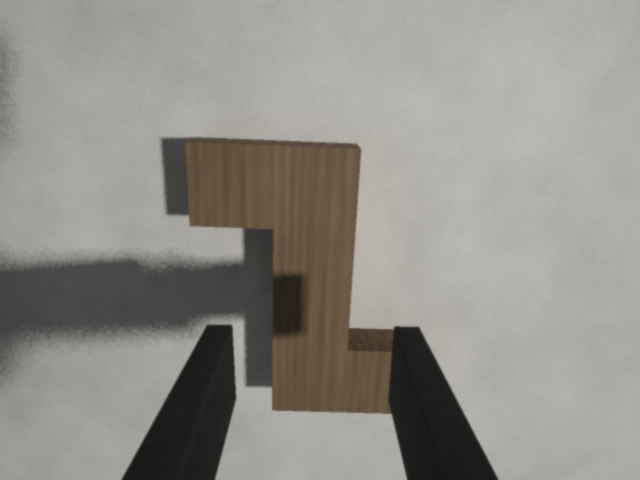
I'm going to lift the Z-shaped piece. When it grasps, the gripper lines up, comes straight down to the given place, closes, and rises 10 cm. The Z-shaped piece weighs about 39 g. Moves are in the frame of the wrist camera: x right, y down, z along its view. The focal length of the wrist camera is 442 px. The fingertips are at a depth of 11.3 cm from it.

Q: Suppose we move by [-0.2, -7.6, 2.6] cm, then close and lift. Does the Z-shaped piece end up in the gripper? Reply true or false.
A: false

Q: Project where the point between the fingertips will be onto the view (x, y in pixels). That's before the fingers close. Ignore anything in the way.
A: [308, 99]

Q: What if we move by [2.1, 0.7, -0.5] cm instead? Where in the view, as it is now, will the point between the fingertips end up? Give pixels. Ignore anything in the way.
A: [399, 399]

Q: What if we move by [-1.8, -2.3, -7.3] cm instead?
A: [105, 332]
